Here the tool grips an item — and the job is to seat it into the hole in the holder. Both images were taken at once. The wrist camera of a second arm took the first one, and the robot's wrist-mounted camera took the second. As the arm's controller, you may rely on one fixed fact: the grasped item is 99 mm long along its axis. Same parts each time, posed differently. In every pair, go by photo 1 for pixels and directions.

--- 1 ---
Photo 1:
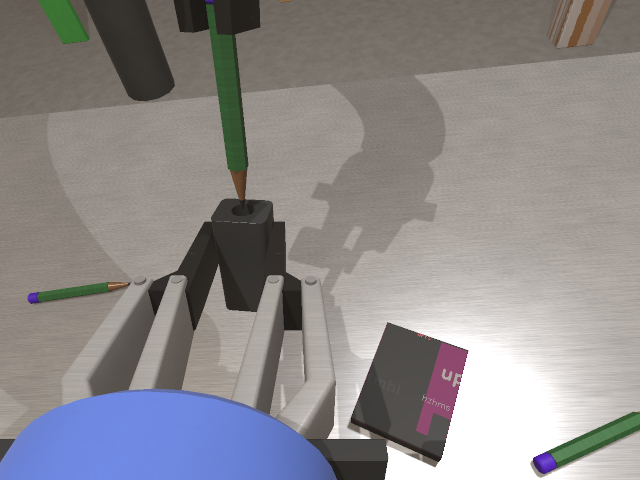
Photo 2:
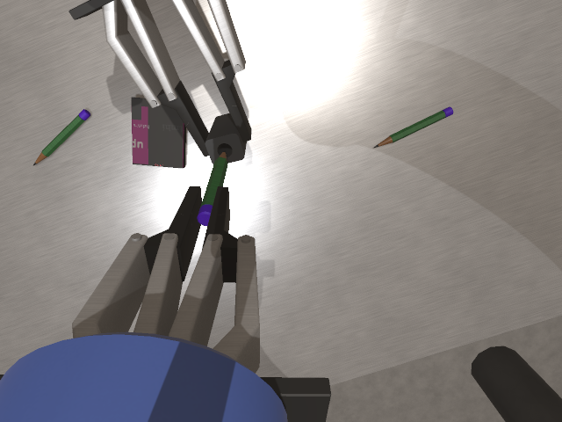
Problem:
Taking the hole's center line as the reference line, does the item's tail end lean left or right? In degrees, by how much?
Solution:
0.0°
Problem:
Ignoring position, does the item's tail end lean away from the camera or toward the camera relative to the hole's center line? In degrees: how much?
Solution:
0.0°
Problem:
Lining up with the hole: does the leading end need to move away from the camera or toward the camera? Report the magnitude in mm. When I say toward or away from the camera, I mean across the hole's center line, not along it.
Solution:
0.0 mm
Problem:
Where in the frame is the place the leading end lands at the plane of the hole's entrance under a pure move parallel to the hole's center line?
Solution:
(243, 209)

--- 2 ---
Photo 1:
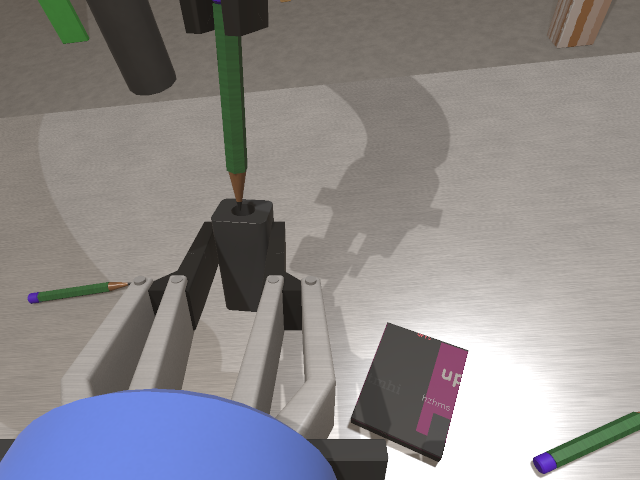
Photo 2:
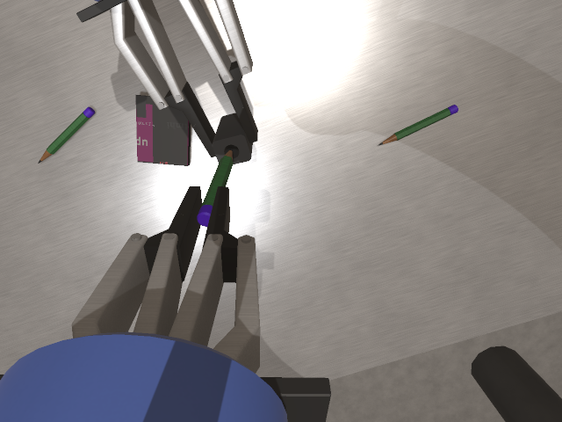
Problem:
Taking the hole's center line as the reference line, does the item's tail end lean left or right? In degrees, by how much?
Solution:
right, 2.7°
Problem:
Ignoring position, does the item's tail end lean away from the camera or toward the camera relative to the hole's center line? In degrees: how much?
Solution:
toward, 2.0°
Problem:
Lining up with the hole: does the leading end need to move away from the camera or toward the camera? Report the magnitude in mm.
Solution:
away, 2.4 mm
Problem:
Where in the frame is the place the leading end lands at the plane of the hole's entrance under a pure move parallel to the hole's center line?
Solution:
(240, 212)

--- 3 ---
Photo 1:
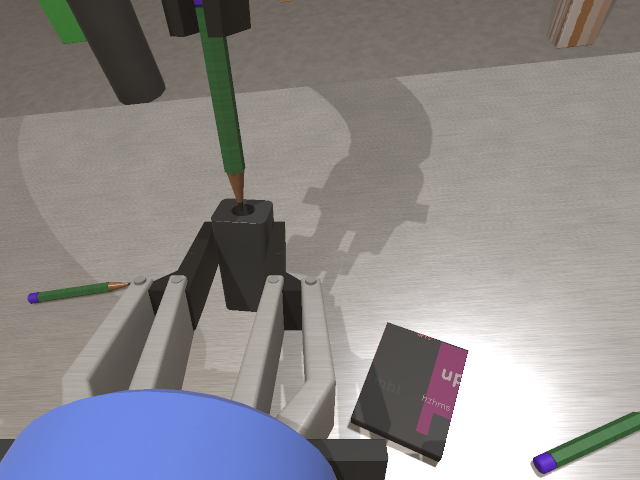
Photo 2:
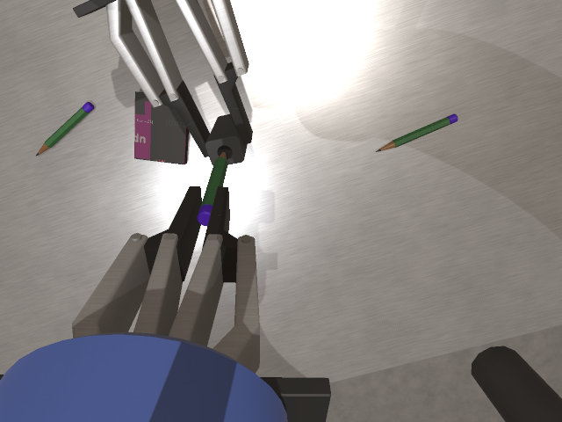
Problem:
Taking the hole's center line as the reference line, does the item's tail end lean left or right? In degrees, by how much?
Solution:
left, 2.1°
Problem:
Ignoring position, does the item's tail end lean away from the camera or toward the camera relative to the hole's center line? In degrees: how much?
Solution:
toward, 0.1°
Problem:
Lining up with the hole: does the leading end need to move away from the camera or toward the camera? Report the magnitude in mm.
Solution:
away, 1.2 mm
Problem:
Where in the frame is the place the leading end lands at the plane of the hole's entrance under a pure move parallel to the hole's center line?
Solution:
(241, 211)

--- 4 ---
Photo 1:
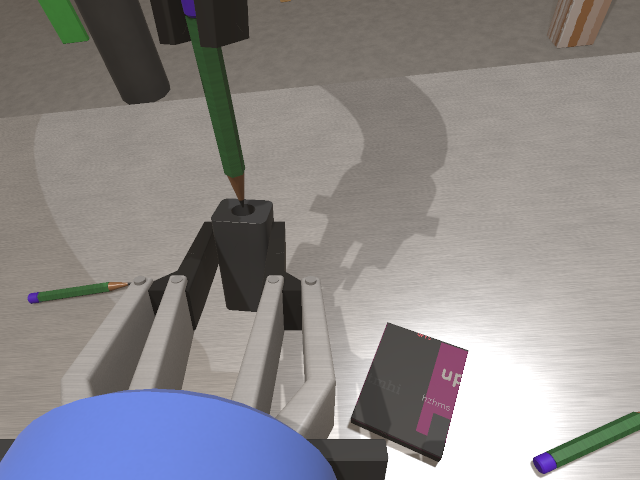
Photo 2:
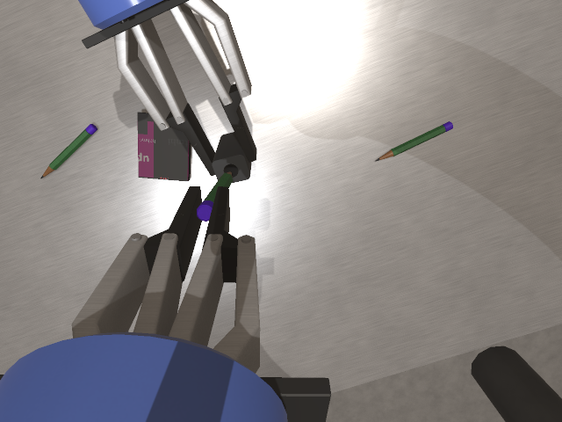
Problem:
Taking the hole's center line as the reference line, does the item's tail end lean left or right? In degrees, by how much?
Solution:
left, 4.5°
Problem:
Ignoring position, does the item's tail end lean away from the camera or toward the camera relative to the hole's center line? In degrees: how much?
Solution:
toward, 12.0°
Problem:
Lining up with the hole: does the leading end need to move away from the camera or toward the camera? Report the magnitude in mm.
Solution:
toward, 0.3 mm
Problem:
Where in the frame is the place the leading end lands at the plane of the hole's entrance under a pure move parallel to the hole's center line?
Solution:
(243, 209)

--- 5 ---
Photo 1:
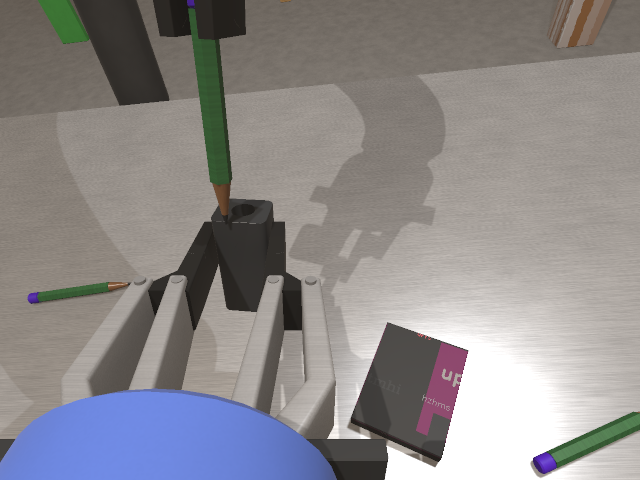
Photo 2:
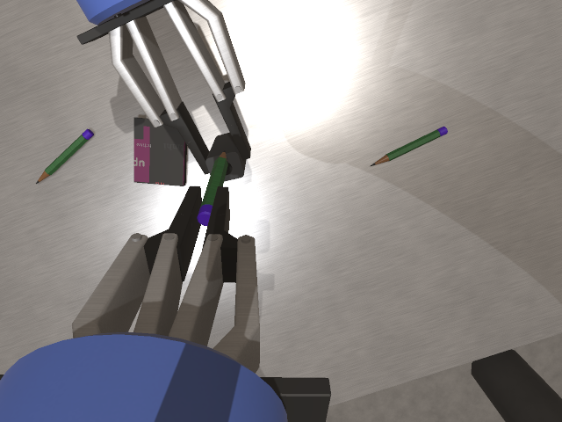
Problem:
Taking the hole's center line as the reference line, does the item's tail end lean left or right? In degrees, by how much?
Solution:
right, 1.8°
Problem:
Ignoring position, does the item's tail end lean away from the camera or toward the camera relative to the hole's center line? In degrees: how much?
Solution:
away, 2.4°
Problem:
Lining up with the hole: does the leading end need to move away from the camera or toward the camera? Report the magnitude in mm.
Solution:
away, 12.0 mm
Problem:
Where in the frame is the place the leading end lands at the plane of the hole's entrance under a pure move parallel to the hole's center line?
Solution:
(226, 224)

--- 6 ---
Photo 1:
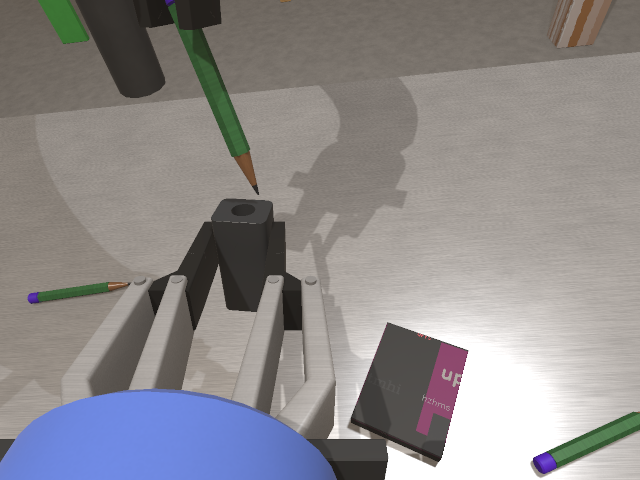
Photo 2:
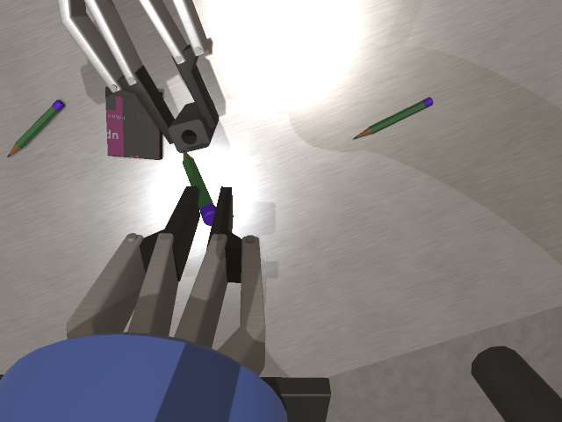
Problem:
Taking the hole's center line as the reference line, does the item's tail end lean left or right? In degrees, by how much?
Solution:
left, 16.6°
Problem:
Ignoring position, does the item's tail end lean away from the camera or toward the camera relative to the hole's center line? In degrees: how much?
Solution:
away, 12.3°
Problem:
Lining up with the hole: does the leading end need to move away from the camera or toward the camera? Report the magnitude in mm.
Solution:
toward, 5.5 mm
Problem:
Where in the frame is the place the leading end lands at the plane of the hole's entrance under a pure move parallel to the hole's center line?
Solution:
(259, 203)
